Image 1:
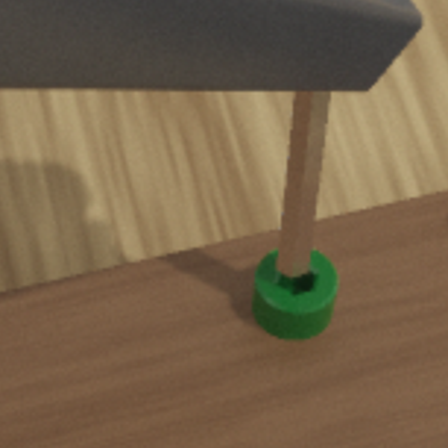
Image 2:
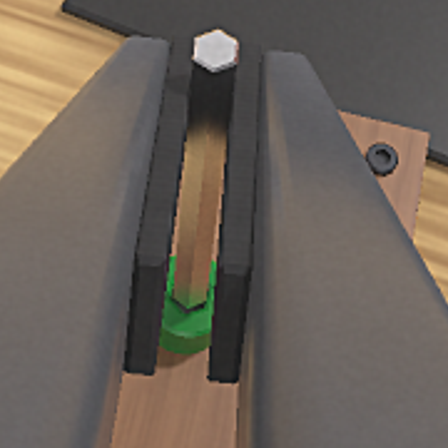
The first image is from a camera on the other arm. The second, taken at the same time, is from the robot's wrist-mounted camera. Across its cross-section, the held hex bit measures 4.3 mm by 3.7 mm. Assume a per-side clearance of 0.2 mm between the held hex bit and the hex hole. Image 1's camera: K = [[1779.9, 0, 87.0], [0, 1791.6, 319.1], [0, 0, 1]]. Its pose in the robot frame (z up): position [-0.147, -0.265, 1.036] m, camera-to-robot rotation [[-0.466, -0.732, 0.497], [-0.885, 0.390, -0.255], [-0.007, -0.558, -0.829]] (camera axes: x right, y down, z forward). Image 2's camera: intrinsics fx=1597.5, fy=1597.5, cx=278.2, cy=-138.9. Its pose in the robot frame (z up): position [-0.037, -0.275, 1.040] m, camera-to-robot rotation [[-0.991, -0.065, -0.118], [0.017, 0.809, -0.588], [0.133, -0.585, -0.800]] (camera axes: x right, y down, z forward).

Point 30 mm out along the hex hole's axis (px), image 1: (323, 106)
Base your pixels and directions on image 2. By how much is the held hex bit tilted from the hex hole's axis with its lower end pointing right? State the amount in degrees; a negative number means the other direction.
3
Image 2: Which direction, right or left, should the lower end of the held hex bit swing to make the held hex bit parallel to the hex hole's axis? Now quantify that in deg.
Left, 3 degrees
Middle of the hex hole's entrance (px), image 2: (189, 293)
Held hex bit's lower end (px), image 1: (292, 265)
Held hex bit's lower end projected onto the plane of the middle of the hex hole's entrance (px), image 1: (290, 278)
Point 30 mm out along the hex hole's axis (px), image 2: (217, 179)
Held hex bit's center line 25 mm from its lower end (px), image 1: (310, 114)
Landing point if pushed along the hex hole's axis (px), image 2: (188, 299)
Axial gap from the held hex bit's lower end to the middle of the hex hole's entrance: 3 mm
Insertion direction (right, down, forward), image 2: [-0.13, 0.58, 0.80]
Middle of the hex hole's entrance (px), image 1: (296, 276)
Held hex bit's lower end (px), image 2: (190, 290)
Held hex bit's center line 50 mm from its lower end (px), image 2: (214, 69)
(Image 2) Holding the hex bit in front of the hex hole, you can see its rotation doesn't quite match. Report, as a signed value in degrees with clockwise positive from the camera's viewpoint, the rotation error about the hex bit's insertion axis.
-7 degrees
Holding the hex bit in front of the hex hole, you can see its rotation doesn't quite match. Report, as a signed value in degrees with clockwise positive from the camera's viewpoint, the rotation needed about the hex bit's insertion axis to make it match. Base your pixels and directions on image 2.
+7 degrees
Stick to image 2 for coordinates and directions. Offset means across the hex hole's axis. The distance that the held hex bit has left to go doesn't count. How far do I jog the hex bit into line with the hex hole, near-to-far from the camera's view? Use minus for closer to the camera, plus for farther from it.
+1 mm
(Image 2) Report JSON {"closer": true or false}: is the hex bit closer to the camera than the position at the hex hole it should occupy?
{"closer": true}
